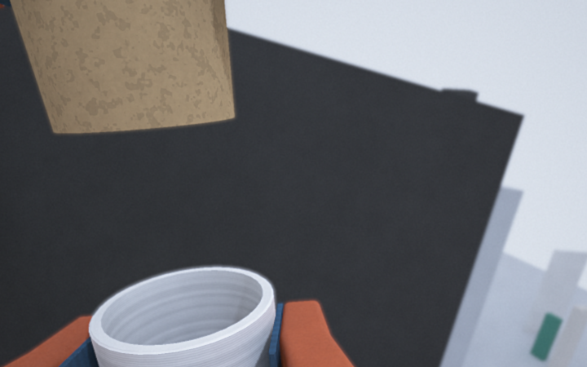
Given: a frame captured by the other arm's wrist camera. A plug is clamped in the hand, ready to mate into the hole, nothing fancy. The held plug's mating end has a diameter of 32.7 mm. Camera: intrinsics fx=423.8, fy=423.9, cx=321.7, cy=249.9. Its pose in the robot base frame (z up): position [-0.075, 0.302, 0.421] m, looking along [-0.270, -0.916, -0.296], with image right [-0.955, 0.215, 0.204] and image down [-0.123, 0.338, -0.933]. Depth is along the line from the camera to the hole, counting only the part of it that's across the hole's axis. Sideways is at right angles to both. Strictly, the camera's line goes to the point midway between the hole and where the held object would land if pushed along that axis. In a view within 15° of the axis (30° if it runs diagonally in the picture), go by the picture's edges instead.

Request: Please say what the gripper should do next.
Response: It's lined up and straight, so push it straight in.
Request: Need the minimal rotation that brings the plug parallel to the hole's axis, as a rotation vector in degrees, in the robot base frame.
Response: [0, 0, 0]
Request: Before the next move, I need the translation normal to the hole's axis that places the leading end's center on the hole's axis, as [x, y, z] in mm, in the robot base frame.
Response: [0.0, -0.1, 0.0]
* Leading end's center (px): (149, 123)
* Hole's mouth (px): (185, 301)
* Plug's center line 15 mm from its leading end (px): (131, 32)
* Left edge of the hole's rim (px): (101, 319)
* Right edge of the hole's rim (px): (260, 285)
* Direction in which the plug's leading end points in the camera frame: [0.06, 0.93, 0.36]
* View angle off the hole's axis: 65°
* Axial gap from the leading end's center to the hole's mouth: 36.8 mm
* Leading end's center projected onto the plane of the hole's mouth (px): (185, 301)
